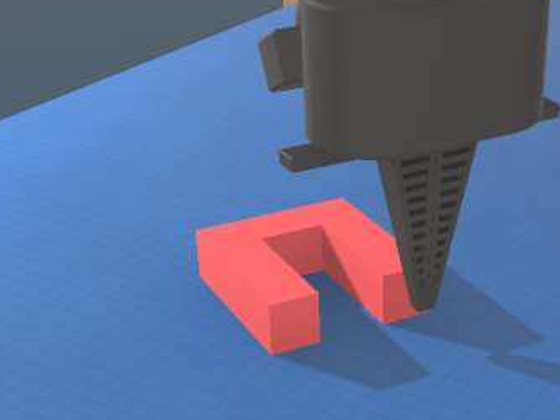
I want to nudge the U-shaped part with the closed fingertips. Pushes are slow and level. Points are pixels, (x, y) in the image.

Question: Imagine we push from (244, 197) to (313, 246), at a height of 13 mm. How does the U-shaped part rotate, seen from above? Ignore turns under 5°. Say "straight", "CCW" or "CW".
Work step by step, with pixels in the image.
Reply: In the image, it goes mostly right.
The center of mass is at (305, 266).
The push's line passes above the center of mass.
Pushing right, above the center of mass, turns it clockwise.
Answer: CW
